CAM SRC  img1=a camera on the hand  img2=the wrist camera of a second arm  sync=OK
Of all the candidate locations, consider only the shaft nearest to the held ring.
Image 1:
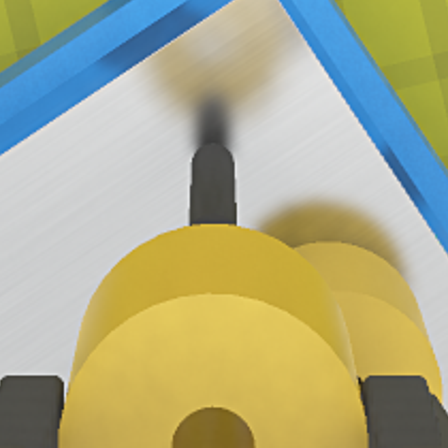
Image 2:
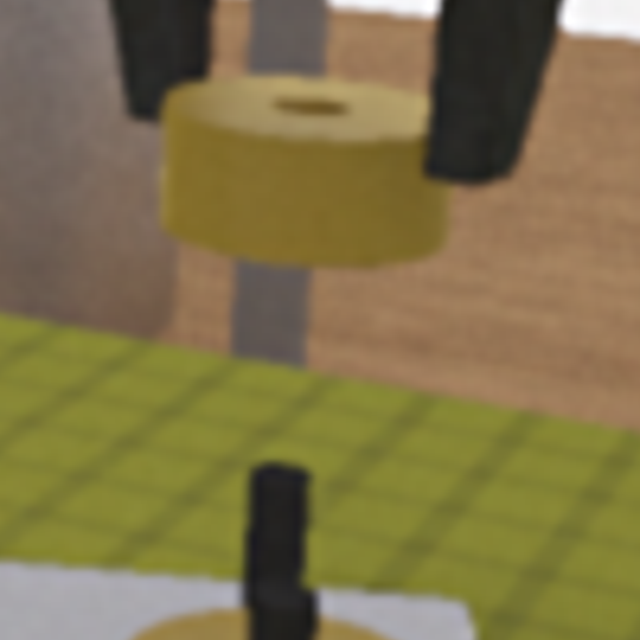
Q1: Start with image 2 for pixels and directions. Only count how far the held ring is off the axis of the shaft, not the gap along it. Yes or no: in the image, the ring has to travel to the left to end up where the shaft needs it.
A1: Yes
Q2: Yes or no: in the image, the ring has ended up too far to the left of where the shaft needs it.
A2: No
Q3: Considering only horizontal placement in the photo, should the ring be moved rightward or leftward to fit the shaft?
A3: It should be moved leftward.
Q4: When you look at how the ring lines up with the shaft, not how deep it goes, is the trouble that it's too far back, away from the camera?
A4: Yes
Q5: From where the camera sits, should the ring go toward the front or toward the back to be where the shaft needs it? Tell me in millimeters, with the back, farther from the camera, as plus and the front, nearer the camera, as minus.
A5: -1.2 mm
